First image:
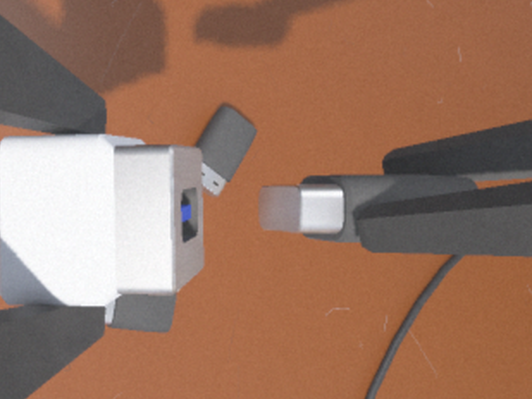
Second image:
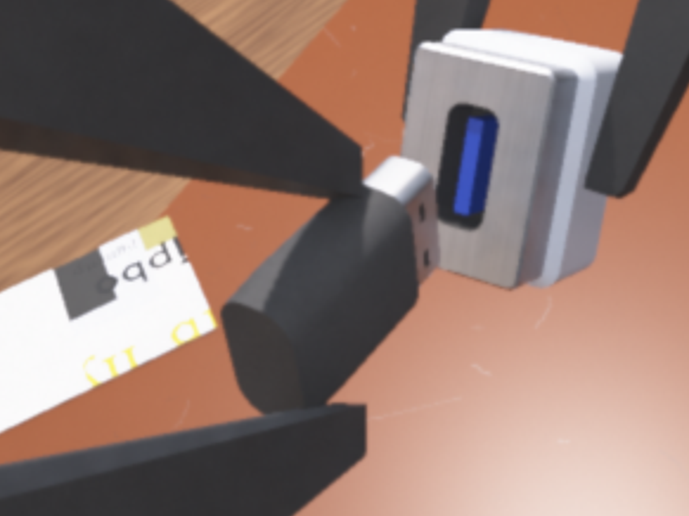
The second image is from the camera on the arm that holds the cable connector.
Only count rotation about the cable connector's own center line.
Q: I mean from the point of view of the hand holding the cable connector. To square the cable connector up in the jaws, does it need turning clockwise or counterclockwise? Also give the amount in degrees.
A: 24° counterclockwise

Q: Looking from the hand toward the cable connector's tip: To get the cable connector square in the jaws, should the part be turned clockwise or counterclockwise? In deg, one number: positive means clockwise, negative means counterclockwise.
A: -24

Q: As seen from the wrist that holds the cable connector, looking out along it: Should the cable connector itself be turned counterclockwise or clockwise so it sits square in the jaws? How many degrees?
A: 24° counterclockwise

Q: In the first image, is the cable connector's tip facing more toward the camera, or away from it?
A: toward
